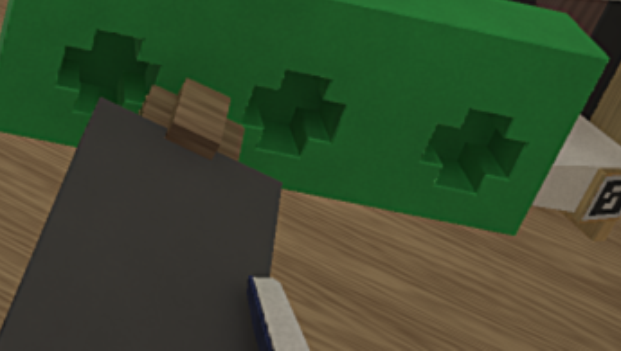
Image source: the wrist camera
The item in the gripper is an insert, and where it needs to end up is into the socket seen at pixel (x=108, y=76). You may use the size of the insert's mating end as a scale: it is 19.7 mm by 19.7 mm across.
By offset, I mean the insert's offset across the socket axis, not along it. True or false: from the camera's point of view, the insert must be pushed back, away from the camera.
False

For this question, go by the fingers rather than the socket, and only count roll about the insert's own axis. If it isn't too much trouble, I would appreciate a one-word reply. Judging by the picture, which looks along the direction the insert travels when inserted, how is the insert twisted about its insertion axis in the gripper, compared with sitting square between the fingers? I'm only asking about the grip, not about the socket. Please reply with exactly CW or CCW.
CW

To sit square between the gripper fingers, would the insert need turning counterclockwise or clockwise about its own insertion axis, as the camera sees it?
Counterclockwise

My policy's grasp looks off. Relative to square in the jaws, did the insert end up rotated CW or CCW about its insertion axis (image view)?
CW

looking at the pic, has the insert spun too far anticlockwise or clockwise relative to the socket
clockwise

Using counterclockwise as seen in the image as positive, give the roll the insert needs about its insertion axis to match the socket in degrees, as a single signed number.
6

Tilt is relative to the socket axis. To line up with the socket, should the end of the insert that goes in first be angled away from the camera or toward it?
away

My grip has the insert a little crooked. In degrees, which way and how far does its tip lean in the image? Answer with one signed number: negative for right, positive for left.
-16°

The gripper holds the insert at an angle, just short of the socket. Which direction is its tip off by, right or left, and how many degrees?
Right, 16 degrees

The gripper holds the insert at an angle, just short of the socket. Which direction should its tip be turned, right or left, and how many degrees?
Left, 16 degrees

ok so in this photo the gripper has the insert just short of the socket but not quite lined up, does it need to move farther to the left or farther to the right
farther to the left
